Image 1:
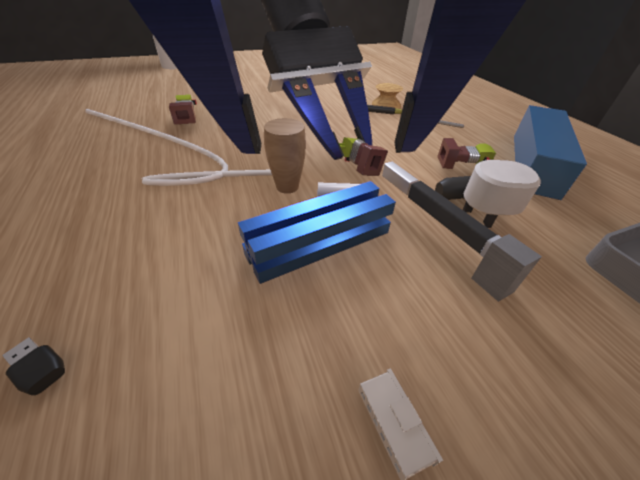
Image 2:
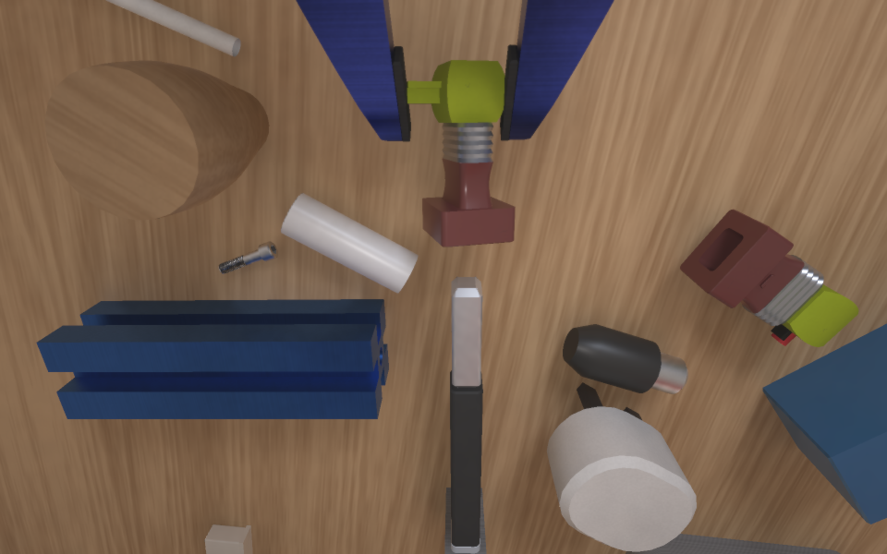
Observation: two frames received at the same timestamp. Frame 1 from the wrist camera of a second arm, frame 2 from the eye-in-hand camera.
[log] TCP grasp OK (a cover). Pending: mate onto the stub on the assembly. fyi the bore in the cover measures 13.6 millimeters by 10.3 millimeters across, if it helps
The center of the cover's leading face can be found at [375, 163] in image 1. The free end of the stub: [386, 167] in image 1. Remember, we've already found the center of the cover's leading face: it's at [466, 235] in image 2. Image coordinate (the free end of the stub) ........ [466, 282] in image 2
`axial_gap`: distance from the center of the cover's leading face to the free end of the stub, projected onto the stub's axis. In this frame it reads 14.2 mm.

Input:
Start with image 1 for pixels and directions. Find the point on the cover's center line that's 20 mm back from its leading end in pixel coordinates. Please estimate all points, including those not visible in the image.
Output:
[362, 154]

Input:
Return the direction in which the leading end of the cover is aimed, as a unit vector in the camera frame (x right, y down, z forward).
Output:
[0.49, 0.55, -0.68]

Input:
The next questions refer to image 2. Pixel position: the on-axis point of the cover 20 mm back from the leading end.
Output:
[466, 166]

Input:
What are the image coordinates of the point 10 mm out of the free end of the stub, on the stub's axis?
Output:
[466, 251]

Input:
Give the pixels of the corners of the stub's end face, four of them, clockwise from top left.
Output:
[456, 276], [476, 276], [477, 288], [456, 288]

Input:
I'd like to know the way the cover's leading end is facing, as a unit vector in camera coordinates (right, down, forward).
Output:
[0.01, 0.95, 0.31]

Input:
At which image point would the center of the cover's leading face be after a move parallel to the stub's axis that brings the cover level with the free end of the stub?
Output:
[465, 278]

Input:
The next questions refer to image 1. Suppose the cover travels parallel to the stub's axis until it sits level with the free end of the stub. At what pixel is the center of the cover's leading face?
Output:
[385, 170]

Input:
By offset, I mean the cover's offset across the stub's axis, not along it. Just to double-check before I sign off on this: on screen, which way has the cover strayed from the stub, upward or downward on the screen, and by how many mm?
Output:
Downward, 2 mm

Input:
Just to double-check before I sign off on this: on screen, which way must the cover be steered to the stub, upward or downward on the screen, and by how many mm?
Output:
Upward, 2 mm

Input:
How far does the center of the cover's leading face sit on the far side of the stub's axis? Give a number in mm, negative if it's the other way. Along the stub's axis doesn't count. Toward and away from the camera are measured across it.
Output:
1

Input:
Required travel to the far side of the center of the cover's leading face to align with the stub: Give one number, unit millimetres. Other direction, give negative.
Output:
-1

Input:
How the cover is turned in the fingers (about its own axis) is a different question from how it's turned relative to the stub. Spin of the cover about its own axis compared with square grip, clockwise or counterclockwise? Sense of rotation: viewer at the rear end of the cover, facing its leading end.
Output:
Counterclockwise

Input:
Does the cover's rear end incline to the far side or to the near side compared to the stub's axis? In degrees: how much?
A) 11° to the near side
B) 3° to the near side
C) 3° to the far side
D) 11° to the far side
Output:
C

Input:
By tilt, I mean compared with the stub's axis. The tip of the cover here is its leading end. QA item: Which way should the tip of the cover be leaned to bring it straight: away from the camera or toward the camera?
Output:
The tip should be leaned 3° away from the camera.

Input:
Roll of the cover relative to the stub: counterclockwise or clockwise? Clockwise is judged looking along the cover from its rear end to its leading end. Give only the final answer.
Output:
Counterclockwise

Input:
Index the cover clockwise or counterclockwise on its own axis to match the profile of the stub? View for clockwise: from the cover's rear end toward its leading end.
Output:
Clockwise

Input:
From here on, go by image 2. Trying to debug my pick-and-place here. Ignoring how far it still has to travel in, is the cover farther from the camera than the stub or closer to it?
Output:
Farther

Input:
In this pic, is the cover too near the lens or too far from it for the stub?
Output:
Too far
